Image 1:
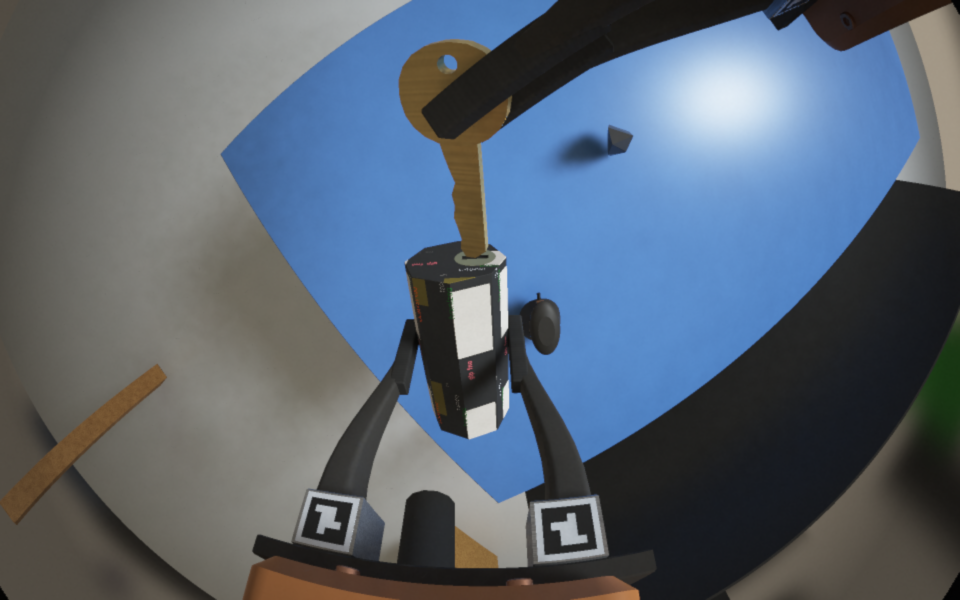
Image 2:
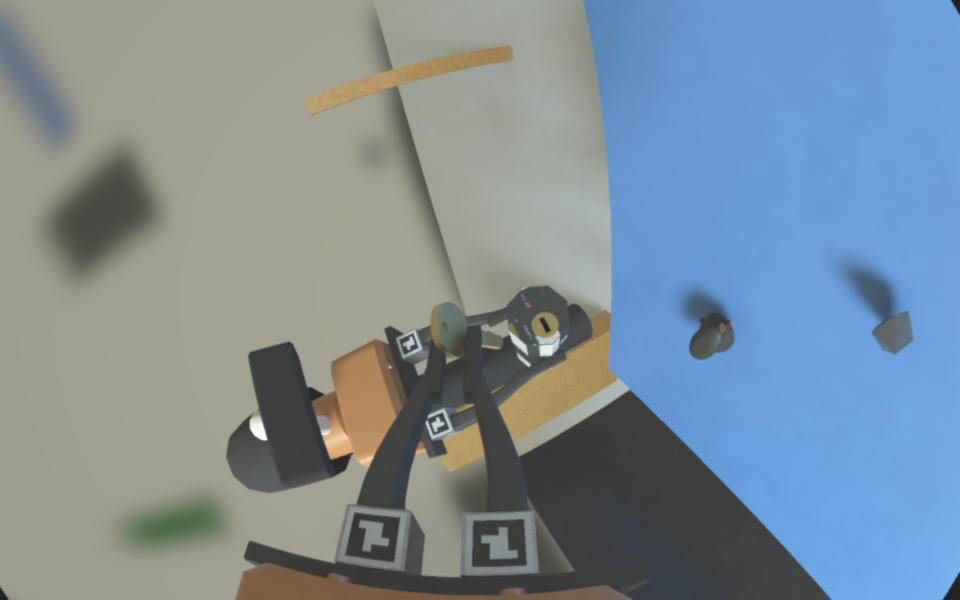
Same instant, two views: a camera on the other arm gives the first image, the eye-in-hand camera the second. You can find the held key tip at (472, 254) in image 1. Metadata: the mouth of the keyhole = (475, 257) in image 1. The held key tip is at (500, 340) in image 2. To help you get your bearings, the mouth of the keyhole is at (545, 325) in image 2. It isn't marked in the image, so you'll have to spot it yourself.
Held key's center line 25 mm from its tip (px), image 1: (463, 176)
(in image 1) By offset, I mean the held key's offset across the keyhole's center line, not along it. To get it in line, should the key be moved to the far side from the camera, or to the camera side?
To the far side from the camera, 25.8 mm.
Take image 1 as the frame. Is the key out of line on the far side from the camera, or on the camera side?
On the camera side, 25.8 mm.
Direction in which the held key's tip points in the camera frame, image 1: [0.07, 0.64, 0.77]
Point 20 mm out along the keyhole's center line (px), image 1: (471, 203)
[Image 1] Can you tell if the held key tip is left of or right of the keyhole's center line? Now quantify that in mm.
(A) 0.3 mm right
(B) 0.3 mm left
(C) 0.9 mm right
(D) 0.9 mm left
D
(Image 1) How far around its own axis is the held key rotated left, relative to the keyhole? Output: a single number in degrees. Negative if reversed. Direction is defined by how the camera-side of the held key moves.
17
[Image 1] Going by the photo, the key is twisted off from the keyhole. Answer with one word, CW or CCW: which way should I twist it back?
CCW
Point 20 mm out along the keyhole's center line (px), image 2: (544, 313)
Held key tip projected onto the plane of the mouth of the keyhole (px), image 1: (474, 292)
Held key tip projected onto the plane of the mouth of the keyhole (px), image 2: (503, 346)
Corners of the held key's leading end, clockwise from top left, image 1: (468, 250), (478, 251), (475, 257), (466, 256)
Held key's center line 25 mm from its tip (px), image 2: (476, 335)
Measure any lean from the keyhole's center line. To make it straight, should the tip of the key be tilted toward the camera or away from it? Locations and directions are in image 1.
The tip should be tilted 21° toward the camera.
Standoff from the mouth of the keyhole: 12.0 mm
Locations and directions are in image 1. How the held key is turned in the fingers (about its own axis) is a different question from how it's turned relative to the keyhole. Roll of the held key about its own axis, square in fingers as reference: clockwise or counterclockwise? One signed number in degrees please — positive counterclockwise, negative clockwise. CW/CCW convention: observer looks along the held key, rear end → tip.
8
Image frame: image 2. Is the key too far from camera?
No
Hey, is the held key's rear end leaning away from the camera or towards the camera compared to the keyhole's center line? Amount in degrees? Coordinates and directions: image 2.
5° towards
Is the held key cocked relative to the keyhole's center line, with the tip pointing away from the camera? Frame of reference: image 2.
Yes
